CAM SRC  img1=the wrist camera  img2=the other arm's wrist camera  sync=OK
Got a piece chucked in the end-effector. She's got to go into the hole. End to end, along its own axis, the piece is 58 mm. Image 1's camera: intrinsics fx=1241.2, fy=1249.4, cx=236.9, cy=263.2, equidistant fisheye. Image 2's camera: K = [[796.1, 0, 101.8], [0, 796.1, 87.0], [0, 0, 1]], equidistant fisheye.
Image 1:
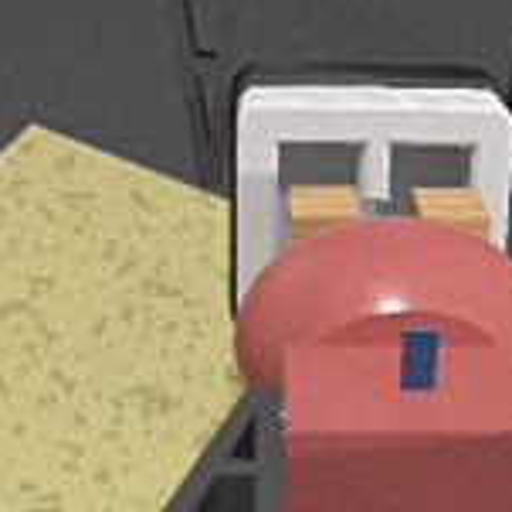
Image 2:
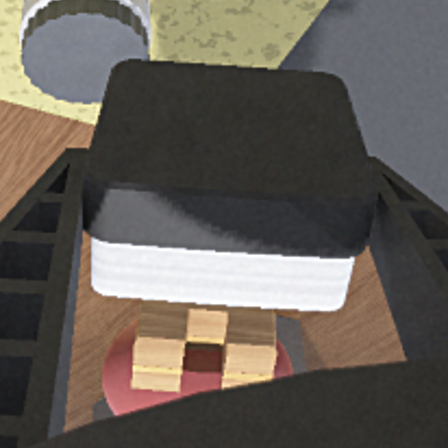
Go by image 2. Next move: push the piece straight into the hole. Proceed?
Yes. It's lined up and straight, so push it straight in.

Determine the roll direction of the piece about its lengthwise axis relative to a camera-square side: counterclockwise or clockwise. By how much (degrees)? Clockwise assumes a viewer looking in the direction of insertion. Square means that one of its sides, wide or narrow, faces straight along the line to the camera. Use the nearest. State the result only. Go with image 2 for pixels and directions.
clockwise, 3°
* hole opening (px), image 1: [373, 239]
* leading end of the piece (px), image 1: [378, 270]
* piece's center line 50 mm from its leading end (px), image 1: [415, 441]
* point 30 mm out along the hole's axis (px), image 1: [391, 316]
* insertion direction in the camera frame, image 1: [0.02, -0.37, 0.93]
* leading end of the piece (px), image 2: [208, 297]
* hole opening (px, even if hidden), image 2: [219, 229]
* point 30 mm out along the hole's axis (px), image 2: [205, 341]
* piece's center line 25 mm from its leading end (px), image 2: [197, 380]
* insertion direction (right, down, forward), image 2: [0.01, -0.89, -0.45]
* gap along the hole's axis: 0.0164 m
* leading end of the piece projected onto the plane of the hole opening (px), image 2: [216, 232]
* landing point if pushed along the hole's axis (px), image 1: [369, 231]
